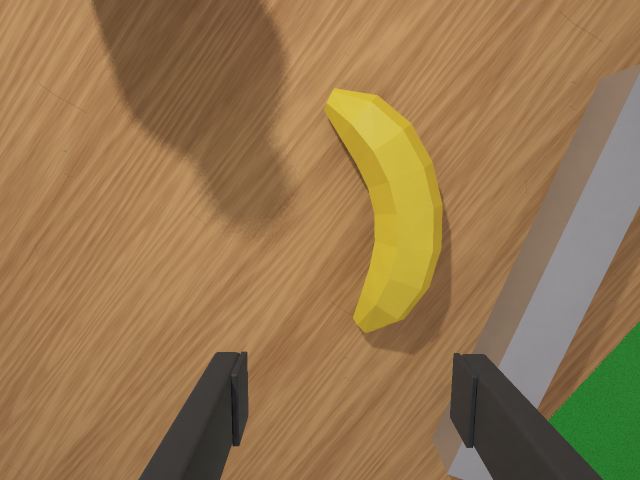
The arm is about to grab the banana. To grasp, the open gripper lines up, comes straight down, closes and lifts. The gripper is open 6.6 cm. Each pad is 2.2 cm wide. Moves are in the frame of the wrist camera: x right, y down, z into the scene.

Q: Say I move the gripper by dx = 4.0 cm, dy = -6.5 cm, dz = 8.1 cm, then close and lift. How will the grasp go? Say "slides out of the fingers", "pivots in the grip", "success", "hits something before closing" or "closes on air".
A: success

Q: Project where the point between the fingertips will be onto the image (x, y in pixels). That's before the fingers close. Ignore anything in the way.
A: (414, 205)
